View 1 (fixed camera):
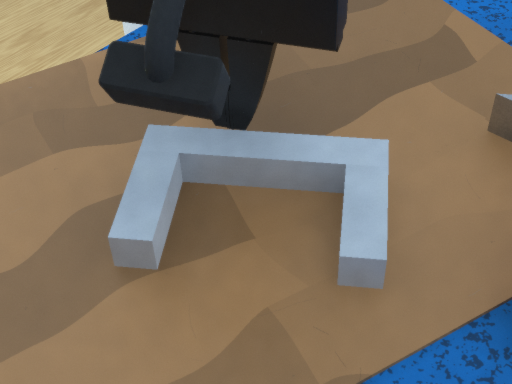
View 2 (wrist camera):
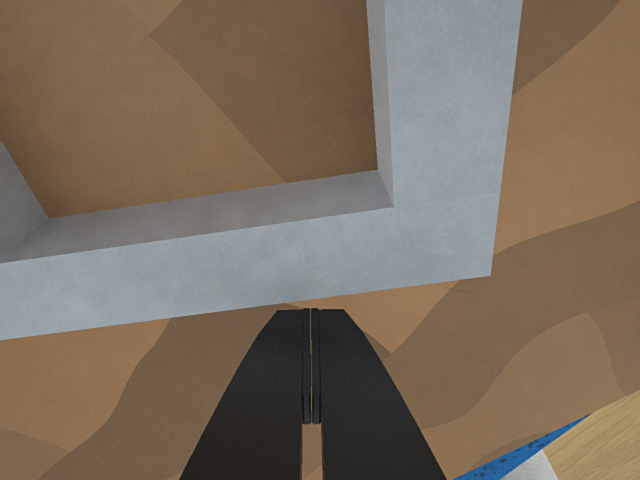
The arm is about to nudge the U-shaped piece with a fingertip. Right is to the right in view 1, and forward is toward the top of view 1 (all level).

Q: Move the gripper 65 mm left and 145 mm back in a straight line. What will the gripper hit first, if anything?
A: The U-shaped piece
